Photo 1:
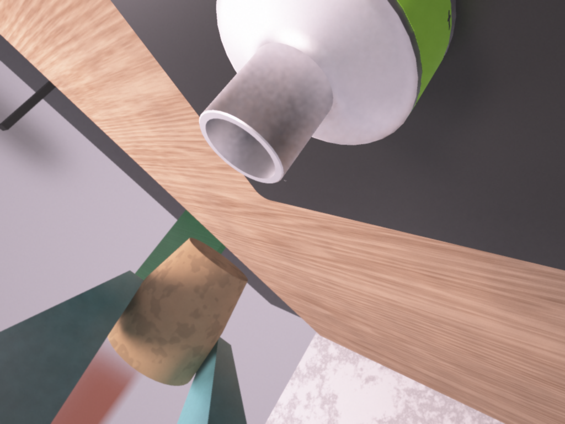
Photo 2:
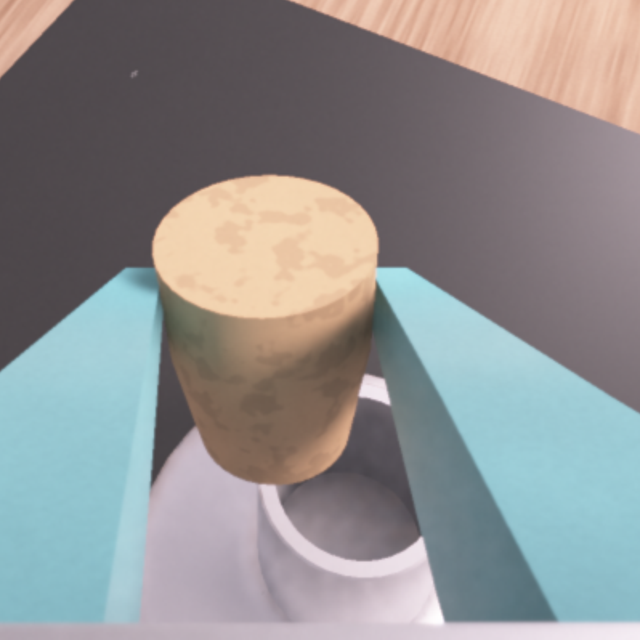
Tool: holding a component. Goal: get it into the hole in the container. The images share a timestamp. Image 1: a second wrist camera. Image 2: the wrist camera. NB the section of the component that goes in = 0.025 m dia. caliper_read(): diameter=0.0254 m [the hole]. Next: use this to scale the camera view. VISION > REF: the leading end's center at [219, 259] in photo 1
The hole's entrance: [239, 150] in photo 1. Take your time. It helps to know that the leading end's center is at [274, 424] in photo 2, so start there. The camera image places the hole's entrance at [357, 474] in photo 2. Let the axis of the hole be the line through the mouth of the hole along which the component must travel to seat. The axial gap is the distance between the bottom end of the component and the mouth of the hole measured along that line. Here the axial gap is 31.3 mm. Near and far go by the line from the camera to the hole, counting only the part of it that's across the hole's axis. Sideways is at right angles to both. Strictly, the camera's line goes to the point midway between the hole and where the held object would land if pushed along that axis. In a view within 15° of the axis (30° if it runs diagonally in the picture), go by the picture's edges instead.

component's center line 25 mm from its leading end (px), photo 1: [162, 335]
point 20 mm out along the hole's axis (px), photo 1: [200, 200]
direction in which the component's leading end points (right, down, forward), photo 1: [0.60, -0.80, 0.04]
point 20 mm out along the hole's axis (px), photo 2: [366, 416]
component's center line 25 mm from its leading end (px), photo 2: [266, 272]
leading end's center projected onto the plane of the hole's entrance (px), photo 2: [272, 516]
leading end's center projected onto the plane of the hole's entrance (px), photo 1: [280, 173]
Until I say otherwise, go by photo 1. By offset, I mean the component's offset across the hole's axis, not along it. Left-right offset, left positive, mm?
-13.8 mm
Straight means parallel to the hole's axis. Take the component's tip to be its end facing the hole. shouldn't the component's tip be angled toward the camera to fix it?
no
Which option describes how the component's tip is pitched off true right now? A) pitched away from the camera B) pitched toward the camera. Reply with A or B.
B
